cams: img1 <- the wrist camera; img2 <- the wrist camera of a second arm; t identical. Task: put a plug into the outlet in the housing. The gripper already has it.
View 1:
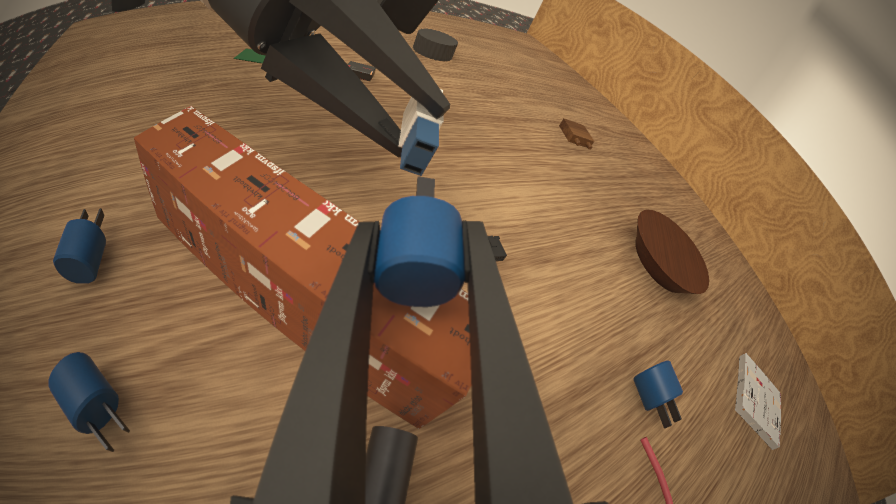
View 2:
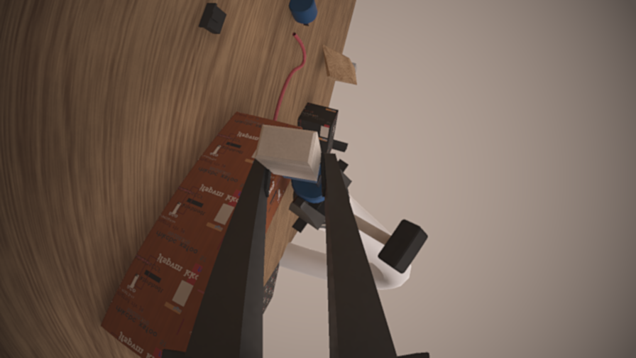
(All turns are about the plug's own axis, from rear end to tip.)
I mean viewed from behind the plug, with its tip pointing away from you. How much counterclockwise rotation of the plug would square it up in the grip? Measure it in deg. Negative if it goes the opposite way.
+12

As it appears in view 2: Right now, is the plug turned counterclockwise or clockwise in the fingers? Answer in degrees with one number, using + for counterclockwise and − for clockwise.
+12
